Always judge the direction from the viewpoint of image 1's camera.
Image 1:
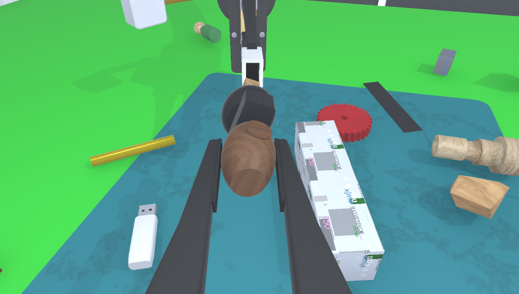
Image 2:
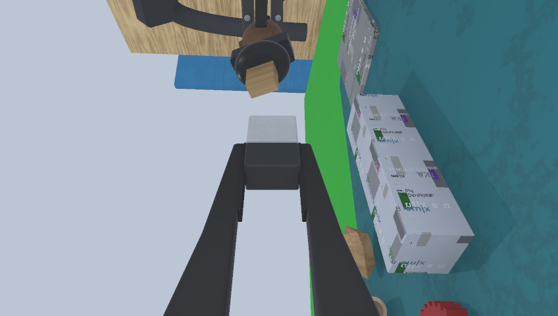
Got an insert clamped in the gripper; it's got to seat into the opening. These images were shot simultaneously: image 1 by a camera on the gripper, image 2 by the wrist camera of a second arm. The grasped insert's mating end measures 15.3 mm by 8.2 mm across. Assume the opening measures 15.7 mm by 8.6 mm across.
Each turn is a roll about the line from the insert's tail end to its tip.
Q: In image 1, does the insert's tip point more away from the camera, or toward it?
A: Away
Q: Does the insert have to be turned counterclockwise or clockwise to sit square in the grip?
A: Counterclockwise
